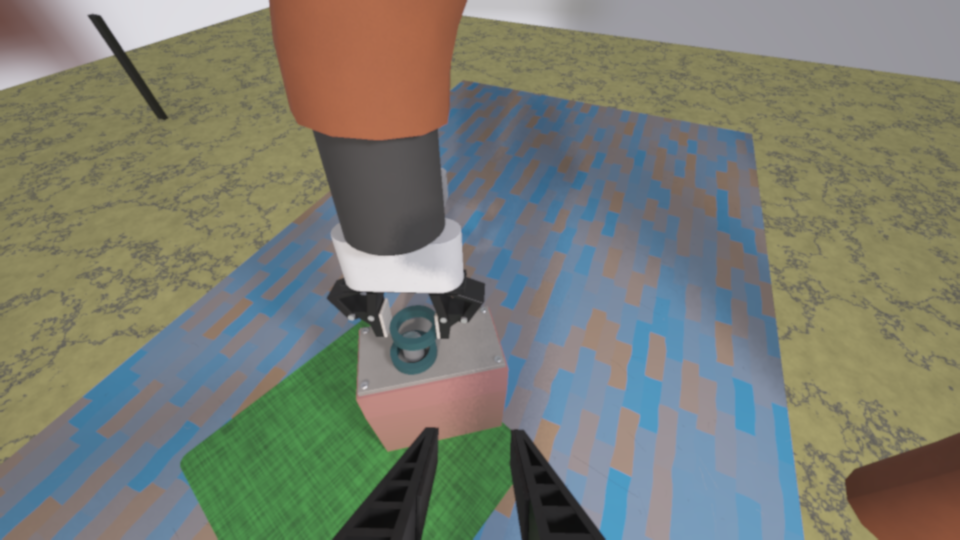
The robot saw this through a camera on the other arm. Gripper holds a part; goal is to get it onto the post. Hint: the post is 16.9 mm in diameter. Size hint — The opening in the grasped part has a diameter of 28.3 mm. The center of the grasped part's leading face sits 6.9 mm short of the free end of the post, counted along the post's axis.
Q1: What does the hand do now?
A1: Shift the part 5.3 mm left. Then guide it straight on.
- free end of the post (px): (410, 338)
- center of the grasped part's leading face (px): (415, 330)
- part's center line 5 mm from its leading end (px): (415, 326)
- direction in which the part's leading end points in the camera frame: [0.01, 0.73, 0.68]
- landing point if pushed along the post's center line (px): (417, 335)
